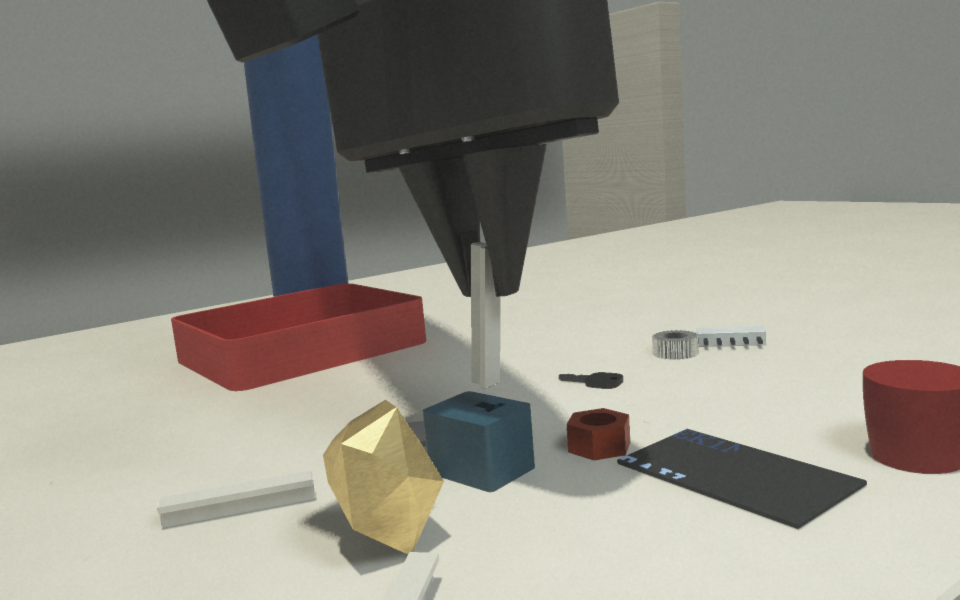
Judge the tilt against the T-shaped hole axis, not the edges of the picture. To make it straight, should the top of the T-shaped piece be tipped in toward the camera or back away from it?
It should be tipped 4 degrees back away from the camera.

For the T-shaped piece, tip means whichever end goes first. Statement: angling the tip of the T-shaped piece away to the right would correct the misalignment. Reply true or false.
true

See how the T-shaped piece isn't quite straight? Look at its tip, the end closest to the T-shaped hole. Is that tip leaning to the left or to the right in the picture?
Left

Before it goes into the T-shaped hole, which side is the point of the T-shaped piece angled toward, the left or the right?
It's angled toward the left.

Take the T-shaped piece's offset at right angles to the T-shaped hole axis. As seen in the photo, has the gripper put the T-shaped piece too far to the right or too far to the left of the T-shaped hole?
It has put it too far to the left.

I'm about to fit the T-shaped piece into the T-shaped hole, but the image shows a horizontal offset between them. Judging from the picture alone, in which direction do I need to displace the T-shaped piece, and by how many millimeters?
Right, 0.9 mm.

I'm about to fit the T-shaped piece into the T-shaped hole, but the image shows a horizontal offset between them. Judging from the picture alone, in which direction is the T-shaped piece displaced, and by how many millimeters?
Left, 0.9 mm.
